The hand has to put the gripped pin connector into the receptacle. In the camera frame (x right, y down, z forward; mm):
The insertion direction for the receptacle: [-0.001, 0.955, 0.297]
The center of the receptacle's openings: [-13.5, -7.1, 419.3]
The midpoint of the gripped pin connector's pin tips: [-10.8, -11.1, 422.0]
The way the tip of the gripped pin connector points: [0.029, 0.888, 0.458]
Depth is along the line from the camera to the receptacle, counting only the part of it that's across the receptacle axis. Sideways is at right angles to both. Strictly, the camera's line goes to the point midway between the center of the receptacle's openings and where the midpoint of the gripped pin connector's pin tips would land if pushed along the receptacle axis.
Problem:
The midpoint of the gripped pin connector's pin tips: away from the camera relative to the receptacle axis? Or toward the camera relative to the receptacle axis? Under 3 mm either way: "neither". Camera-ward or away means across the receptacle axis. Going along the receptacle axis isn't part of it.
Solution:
Away
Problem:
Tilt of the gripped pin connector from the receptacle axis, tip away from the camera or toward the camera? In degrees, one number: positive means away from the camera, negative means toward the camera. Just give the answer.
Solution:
10
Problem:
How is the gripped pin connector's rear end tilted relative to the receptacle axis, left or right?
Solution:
Left
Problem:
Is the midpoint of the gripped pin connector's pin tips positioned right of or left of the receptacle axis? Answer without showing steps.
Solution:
Right
